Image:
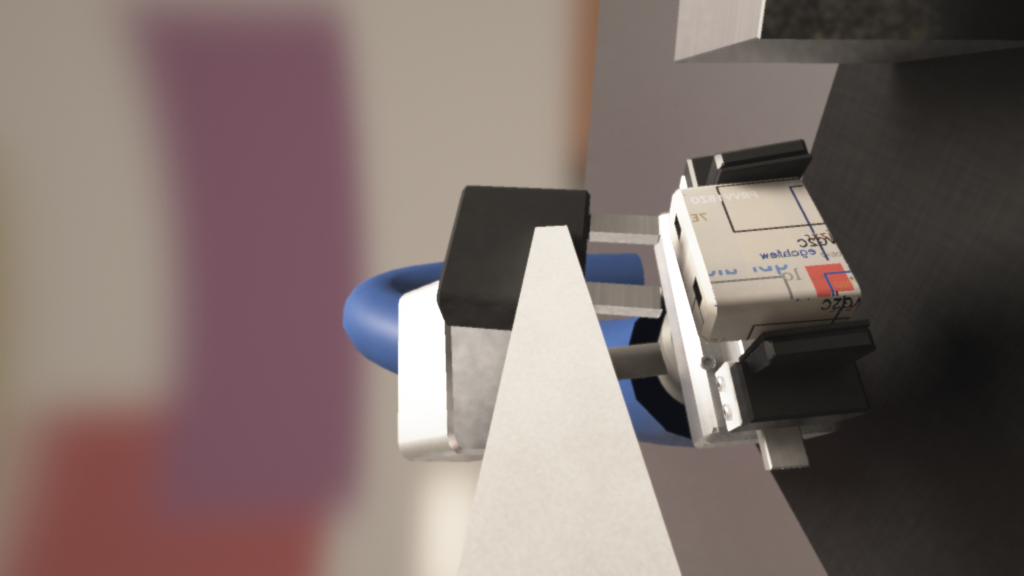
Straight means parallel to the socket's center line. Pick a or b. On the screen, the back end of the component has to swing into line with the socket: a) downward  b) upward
a
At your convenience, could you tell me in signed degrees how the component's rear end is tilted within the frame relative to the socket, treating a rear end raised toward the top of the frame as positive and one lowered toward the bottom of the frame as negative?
+8.7°
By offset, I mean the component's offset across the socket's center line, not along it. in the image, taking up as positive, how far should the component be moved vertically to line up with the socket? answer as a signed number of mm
+1.2 mm
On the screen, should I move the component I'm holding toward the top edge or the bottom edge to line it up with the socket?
top
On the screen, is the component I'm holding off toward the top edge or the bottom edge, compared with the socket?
bottom
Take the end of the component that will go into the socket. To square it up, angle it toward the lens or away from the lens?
Away from the lens
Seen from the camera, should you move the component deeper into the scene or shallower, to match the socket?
Deeper
